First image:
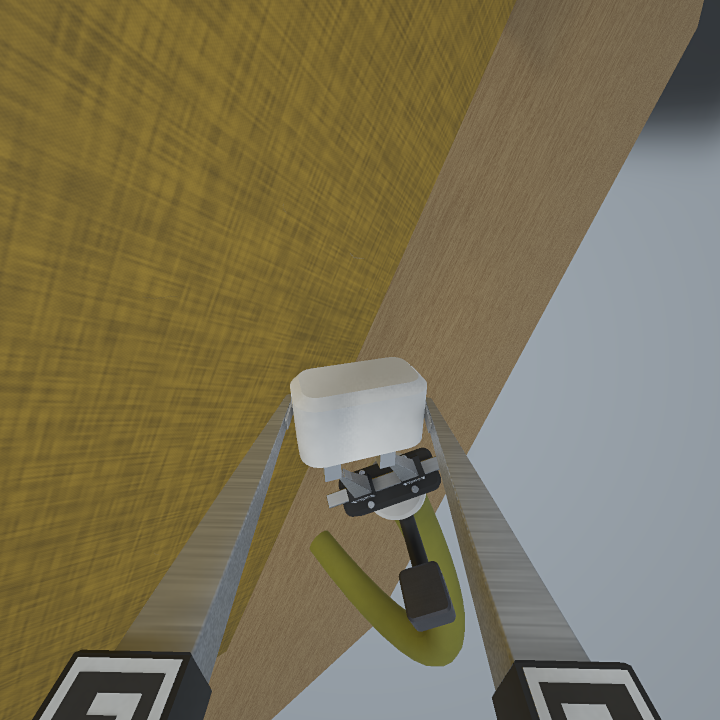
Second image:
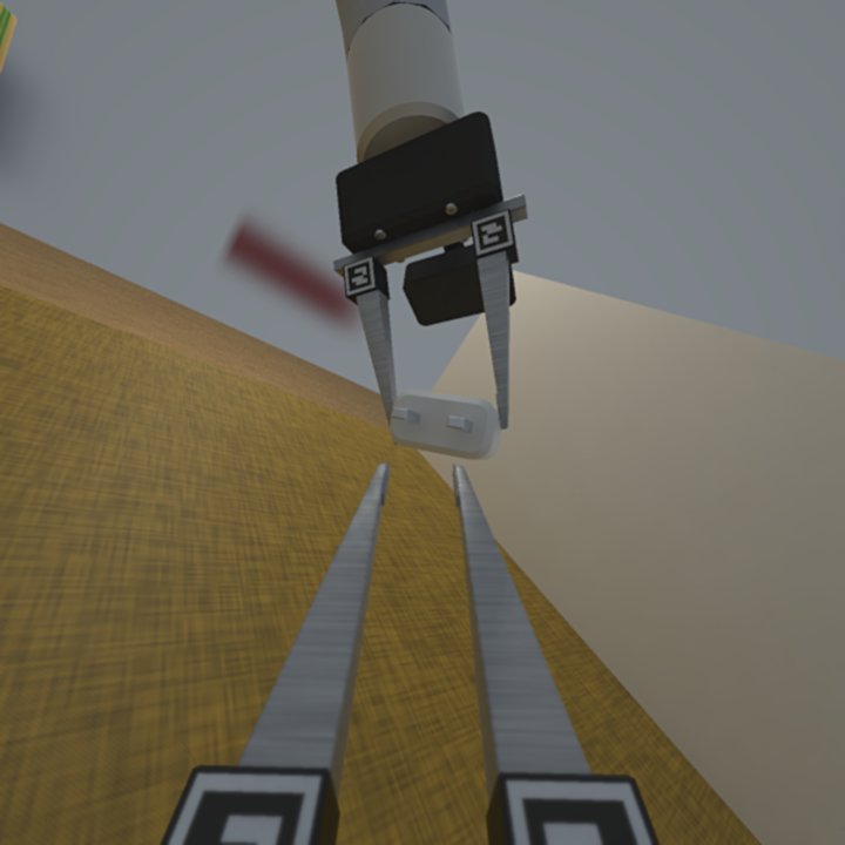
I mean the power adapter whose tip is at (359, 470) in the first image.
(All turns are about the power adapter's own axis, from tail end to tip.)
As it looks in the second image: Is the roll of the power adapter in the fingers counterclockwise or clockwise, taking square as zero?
clockwise

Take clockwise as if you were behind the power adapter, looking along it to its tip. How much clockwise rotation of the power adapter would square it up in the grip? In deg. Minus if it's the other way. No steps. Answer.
18

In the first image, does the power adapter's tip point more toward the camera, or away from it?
away

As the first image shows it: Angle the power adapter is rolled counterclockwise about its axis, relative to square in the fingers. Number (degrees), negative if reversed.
18

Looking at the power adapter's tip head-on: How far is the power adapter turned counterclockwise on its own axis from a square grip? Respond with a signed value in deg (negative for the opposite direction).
-18
